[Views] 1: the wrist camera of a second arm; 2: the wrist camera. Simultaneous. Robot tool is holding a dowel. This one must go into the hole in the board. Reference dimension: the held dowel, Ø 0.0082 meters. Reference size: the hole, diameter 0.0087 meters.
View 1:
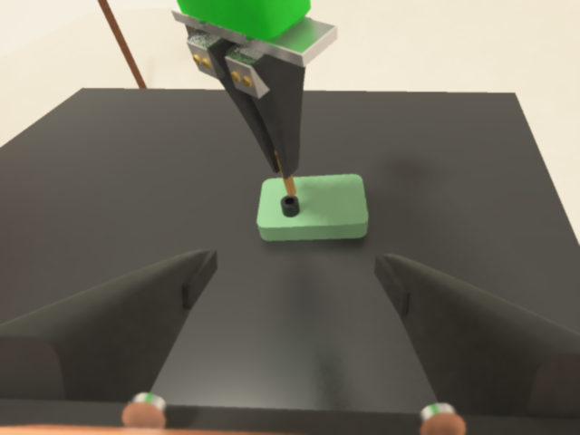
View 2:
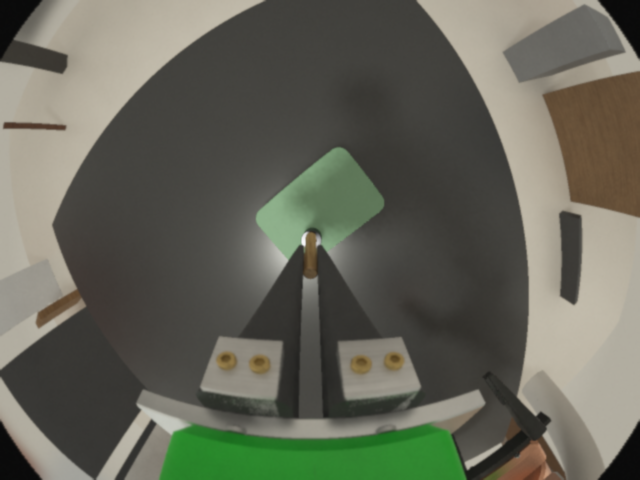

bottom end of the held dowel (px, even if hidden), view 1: (291, 192)
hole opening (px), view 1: (289, 200)
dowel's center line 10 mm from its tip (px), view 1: (289, 185)
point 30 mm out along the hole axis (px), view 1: (285, 174)
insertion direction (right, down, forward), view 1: [0.11, 0.67, 0.74]
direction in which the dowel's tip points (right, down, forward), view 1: [0.17, 0.53, 0.83]
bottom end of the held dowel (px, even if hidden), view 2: (310, 237)
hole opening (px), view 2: (311, 240)
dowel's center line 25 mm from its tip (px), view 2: (310, 252)
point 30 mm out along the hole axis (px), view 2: (308, 251)
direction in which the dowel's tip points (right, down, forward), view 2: [-0.03, -0.40, 0.92]
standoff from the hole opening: 6.2 mm
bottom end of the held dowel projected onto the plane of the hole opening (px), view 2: (311, 235)
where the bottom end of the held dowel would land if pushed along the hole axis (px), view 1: (292, 198)
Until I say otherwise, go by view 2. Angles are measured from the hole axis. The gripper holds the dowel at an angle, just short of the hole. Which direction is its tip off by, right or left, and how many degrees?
Left, 4 degrees
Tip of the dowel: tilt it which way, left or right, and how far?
4° to the right
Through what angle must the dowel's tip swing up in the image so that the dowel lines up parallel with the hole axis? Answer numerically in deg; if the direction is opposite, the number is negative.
-9
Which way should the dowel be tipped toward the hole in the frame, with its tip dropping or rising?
dropping
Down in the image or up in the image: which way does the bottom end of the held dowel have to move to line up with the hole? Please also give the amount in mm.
4.3 mm down
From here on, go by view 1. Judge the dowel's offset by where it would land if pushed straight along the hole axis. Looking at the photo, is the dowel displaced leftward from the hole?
No
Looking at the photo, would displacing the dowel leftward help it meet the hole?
Yes
